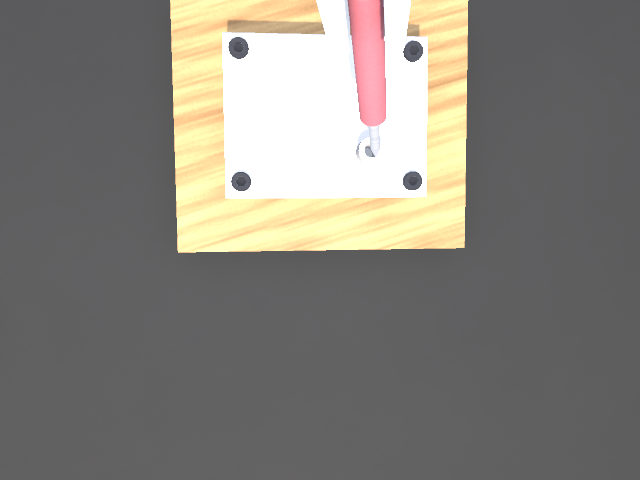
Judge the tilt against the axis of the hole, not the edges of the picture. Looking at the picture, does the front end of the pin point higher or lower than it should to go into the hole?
lower
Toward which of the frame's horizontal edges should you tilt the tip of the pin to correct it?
Toward the top edge
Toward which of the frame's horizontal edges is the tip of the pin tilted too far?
Toward the bottom edge
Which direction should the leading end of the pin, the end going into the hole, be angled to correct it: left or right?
left
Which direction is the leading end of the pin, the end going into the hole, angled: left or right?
right
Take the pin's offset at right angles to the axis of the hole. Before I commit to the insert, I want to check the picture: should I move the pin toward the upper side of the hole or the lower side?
Move it toward the upper side in the picture.
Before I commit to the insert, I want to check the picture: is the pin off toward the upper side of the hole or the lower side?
It's off toward the lower side in the picture.
